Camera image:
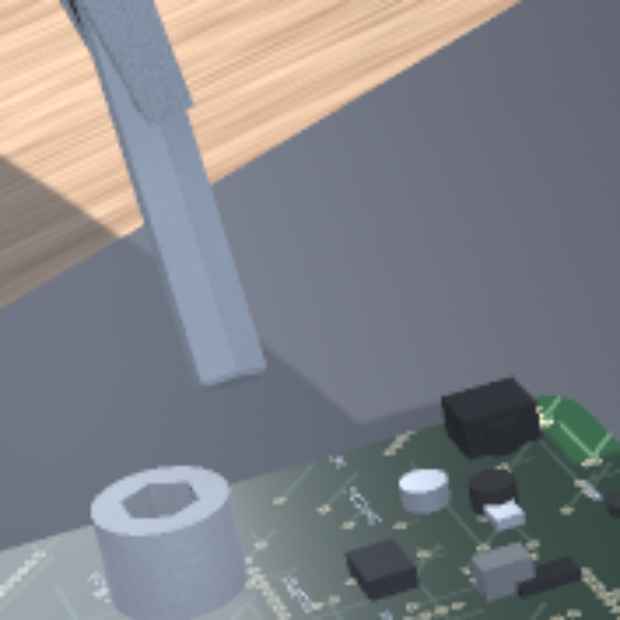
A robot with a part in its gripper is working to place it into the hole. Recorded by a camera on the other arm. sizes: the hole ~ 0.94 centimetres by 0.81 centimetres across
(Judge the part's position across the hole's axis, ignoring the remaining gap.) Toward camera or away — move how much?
2.5 mm toward the camera.
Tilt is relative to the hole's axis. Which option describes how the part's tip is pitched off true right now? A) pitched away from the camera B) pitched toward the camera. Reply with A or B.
B
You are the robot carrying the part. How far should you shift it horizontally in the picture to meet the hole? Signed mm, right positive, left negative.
-10.9 mm
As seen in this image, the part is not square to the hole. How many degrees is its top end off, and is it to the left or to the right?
4.8 degrees, to the left
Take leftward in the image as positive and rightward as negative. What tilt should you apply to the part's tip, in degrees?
4.8°
